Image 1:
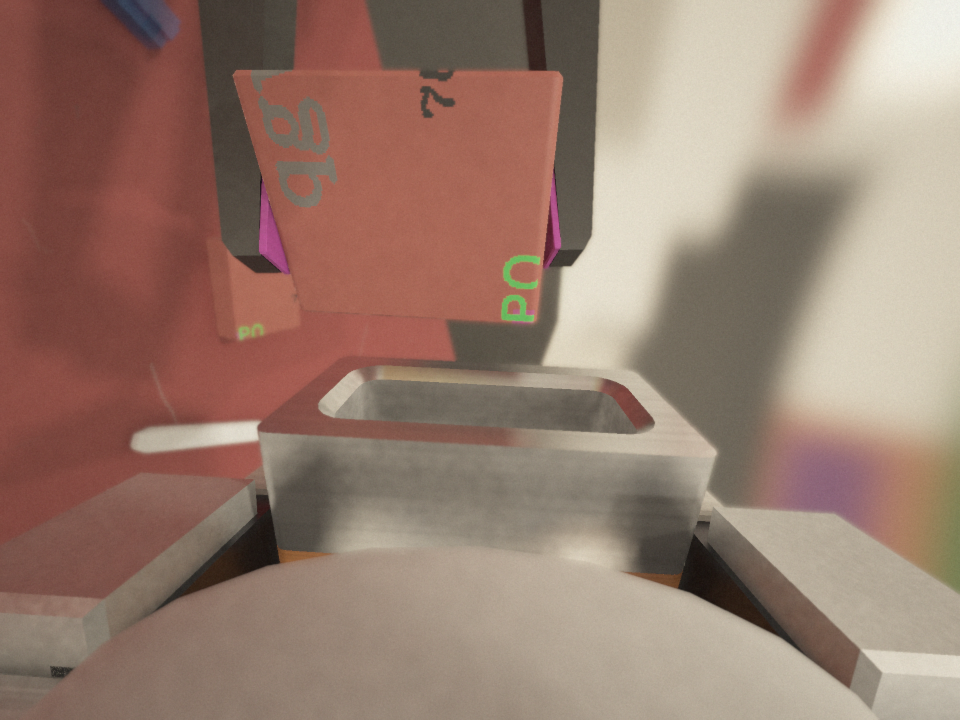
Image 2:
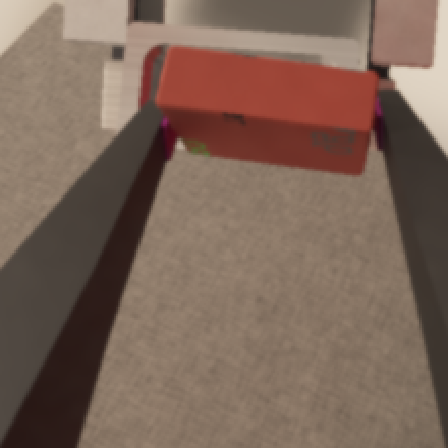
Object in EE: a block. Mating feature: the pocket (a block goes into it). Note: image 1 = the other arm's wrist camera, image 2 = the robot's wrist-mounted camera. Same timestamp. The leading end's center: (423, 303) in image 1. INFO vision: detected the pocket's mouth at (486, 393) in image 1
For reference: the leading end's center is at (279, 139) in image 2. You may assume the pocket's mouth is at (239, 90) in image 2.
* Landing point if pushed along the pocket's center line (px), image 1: (423, 365)
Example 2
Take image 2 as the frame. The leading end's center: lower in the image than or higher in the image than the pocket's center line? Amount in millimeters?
Lower, 12 mm
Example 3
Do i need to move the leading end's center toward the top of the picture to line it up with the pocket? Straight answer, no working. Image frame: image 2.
Yes
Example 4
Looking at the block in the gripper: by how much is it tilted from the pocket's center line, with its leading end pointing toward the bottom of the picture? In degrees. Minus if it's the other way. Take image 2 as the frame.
15
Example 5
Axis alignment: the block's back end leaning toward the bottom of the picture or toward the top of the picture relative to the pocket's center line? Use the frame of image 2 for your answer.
Up
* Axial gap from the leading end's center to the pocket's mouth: 12 mm
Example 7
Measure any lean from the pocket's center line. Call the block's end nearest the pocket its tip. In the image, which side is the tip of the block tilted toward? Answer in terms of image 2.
Left
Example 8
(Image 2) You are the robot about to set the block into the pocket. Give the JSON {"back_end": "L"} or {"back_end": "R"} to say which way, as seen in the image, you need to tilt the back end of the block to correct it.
{"back_end": "L"}
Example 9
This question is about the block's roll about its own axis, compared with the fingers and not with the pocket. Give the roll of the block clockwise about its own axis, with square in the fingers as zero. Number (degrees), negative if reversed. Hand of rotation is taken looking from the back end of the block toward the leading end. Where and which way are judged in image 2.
11
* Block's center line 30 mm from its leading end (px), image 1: (405, 97)
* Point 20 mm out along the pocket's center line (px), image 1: (492, 264)
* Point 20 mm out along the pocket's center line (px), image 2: (224, 81)
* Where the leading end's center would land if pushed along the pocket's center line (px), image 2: (284, 140)
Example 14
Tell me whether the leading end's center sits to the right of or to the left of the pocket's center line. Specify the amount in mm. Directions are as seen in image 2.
Right, 11 mm
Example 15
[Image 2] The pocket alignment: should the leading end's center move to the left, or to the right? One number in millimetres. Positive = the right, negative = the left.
-11
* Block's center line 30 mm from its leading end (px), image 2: (269, 92)
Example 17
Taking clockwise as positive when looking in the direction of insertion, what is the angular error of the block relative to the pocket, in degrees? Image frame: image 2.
3°
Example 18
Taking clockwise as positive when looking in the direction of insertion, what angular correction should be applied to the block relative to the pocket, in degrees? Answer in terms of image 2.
-3°
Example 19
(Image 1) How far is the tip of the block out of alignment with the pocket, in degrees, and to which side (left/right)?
3 degrees, right
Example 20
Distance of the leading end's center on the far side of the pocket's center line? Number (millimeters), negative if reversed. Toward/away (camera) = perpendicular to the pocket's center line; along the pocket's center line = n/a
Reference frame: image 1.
13
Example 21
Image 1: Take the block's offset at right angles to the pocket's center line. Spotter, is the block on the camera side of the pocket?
No
